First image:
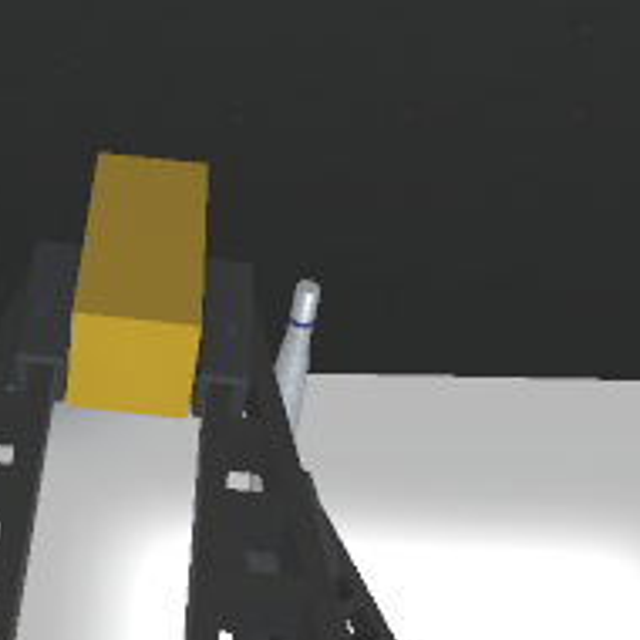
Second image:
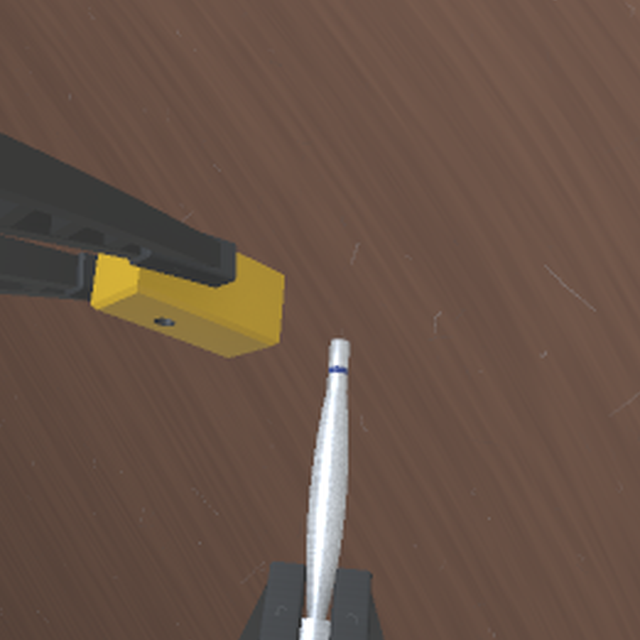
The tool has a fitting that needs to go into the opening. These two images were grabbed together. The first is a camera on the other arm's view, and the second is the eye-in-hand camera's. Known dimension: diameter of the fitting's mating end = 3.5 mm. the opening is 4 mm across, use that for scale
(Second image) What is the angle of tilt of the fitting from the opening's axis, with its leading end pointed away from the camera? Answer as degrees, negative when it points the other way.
0
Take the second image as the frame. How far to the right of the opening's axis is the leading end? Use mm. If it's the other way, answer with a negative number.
33.1
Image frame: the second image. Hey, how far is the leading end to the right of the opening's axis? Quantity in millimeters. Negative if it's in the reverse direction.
33.1
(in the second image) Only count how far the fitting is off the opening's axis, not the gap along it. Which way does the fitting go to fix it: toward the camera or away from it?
Away from the camera, 5.7 mm.
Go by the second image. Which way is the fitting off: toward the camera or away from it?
Toward the camera, 5.7 mm.
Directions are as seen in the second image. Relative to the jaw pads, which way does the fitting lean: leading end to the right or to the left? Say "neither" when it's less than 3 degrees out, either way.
neither
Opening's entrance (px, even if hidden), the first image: (123, 348)
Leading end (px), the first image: (308, 287)
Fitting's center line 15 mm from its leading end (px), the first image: (292, 363)
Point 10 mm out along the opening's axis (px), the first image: (117, 403)
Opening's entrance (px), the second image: (164, 322)
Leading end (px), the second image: (340, 342)
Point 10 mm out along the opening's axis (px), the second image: (158, 370)
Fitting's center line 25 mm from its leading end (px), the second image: (330, 472)
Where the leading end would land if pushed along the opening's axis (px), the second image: (341, 329)
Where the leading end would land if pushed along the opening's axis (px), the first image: (311, 272)
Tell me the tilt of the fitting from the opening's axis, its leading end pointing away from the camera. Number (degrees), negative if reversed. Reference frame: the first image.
0
